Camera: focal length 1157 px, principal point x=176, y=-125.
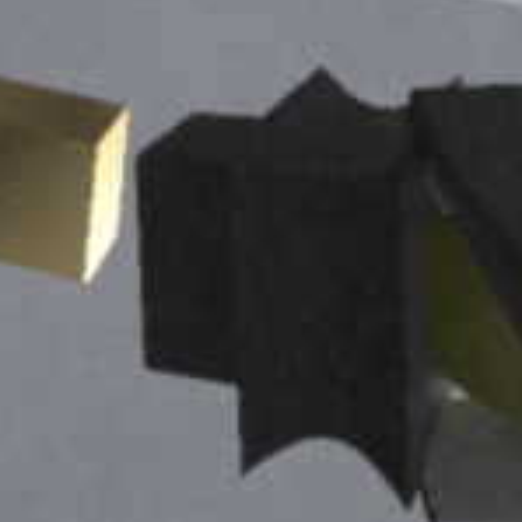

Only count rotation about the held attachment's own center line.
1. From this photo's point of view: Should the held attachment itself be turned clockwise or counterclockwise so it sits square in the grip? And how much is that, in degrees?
Counterclockwise, 6 degrees

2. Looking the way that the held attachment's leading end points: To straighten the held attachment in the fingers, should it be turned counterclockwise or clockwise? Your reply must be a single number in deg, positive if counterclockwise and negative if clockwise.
6
